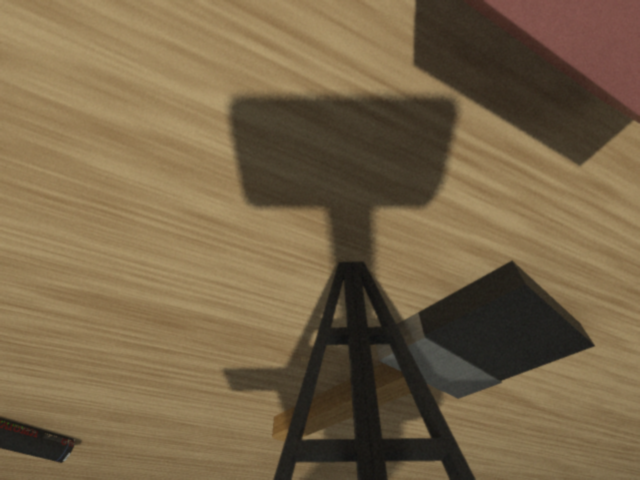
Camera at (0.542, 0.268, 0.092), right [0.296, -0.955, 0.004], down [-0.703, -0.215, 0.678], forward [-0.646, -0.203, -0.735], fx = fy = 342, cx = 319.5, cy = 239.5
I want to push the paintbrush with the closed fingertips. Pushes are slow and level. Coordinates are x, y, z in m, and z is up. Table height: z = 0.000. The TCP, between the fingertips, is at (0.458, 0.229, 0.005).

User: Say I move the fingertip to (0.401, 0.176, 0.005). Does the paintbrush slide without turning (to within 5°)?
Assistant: Yes

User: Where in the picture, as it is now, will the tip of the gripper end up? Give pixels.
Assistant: (409, 359)
